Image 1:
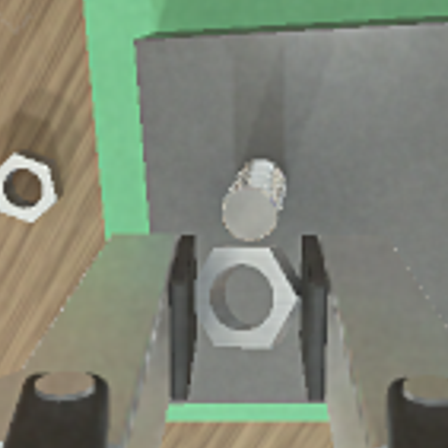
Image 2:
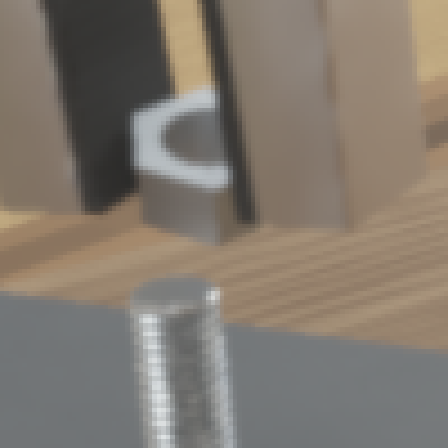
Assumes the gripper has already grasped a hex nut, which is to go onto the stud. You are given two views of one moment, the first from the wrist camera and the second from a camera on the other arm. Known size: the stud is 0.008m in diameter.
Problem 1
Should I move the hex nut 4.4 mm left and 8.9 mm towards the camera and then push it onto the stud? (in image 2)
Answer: Not yet. Tilt the hex nut's rear end 17° away from the camera, pivoting on its leading end. Then make that move, and slide it straight on.
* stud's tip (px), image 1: (249, 214)
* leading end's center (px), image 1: (255, 293)
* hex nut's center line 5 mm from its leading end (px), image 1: (245, 296)
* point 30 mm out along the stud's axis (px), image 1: (224, 278)
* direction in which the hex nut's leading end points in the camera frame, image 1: [0.31, -0.05, 0.95]
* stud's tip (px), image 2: (173, 291)
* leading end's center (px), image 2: (213, 198)
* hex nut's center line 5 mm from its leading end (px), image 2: (210, 153)
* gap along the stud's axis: 4.9 mm
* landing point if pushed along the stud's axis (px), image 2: (218, 249)
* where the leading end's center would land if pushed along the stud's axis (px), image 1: (258, 283)
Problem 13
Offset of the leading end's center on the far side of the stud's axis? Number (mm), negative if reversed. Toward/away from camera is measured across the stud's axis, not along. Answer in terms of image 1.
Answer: 9.0
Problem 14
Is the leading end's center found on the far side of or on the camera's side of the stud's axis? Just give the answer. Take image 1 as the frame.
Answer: far side
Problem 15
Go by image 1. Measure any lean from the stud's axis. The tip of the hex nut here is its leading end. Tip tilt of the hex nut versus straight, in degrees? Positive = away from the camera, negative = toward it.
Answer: +10°
